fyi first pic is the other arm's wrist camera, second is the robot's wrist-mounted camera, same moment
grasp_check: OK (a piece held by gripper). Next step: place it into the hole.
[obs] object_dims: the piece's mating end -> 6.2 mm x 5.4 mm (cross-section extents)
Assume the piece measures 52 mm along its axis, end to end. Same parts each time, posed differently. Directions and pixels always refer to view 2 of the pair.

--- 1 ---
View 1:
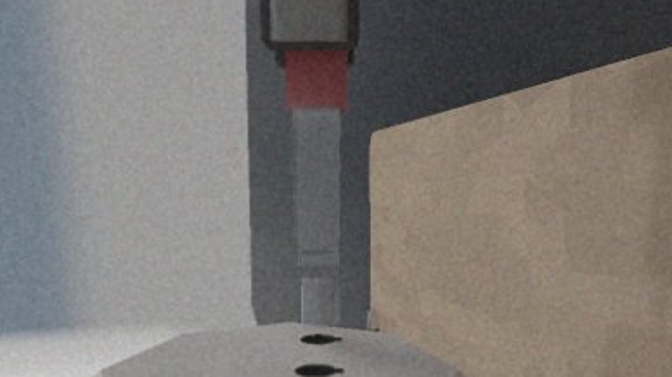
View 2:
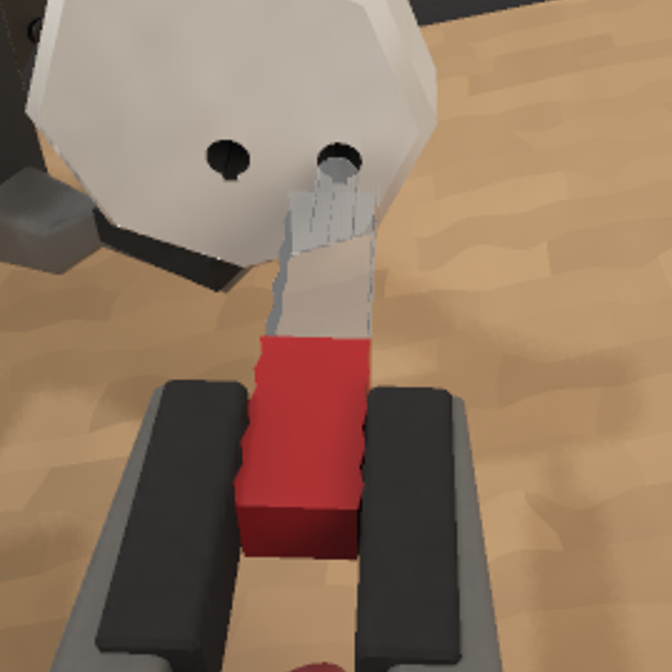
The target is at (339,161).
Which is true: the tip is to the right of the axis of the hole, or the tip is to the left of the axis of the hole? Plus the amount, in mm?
0.0 mm
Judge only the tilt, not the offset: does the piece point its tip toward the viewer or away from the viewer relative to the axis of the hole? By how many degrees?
0°
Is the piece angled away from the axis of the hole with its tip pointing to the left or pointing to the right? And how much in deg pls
0°
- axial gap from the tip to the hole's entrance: 2.6 mm

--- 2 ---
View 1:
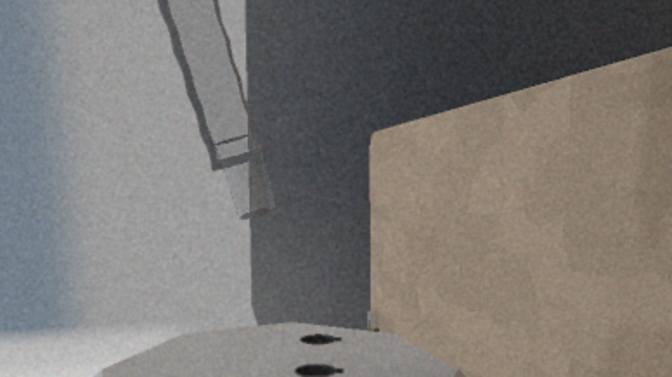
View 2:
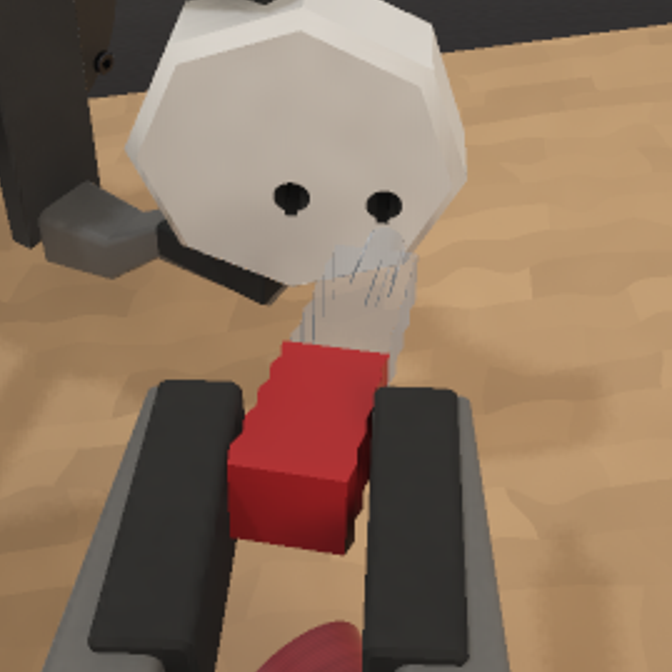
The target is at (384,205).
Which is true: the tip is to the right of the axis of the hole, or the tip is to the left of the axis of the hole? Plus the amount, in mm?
right, 0.6 mm
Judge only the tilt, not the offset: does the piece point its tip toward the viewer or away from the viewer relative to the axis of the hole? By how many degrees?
away, 15°
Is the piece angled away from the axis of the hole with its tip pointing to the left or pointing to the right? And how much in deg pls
right, 8°
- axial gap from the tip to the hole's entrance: 20.4 mm

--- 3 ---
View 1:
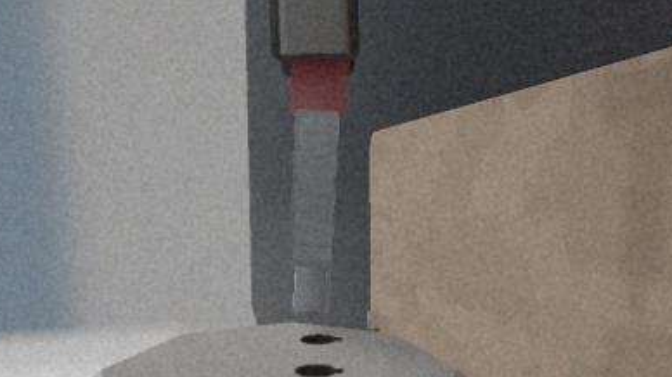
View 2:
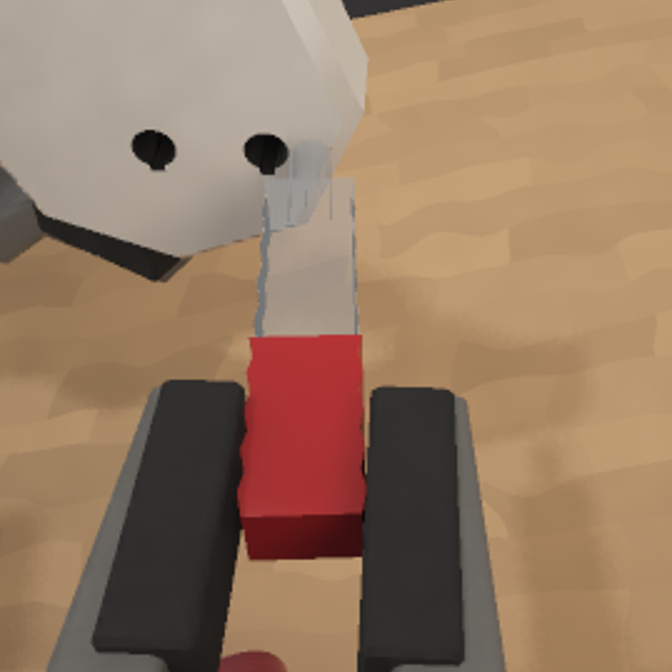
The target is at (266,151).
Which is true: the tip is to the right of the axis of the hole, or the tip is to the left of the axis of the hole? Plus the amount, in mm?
right, 5.9 mm
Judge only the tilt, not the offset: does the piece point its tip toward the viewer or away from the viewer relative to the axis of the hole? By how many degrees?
toward, 2°
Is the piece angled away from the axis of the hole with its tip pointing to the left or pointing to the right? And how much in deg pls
left, 5°
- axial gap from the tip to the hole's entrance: 2.7 mm

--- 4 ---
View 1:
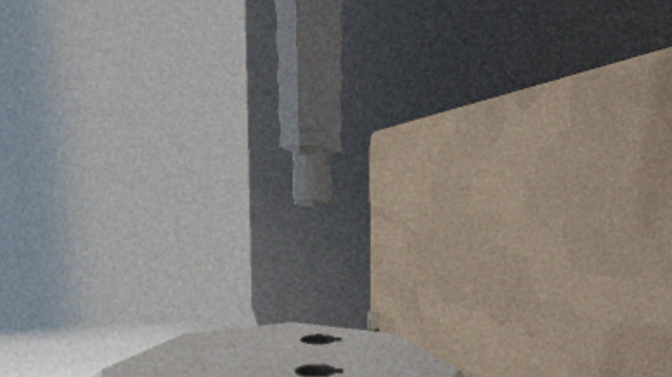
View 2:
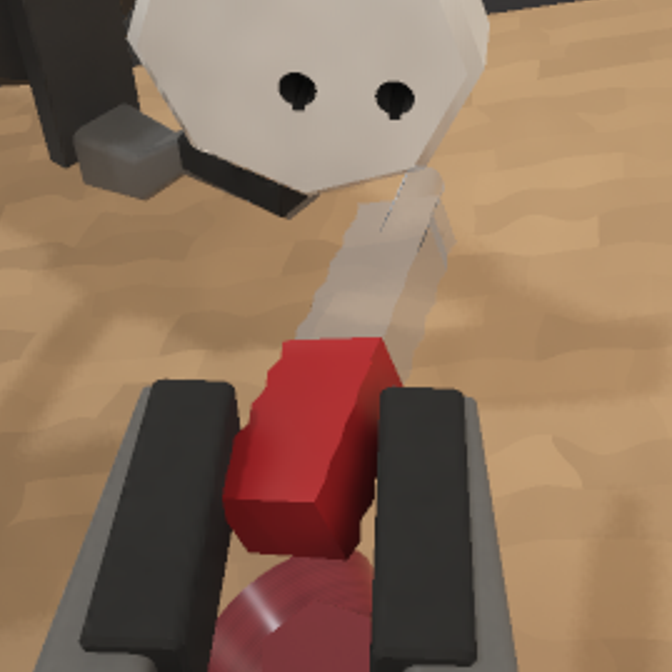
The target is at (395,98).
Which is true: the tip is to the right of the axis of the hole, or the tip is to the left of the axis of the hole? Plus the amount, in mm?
right, 6.5 mm
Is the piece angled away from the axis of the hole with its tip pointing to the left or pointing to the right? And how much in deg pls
right, 8°
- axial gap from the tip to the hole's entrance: 21.6 mm

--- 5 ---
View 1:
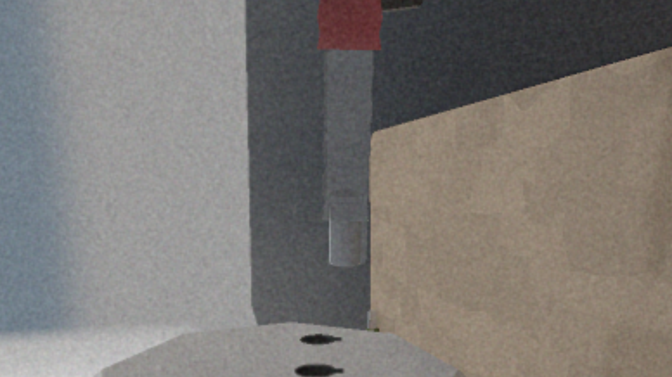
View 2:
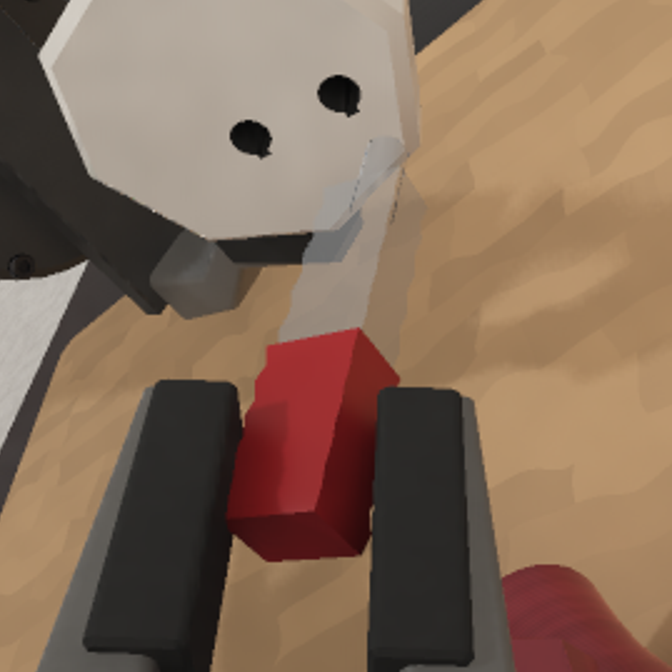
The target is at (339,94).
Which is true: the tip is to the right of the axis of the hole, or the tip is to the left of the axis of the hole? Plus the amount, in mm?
right, 7.0 mm
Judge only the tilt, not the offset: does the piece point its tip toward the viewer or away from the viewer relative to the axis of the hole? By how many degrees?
toward, 6°
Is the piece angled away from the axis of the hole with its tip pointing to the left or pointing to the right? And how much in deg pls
right, 8°
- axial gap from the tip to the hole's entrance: 11.8 mm
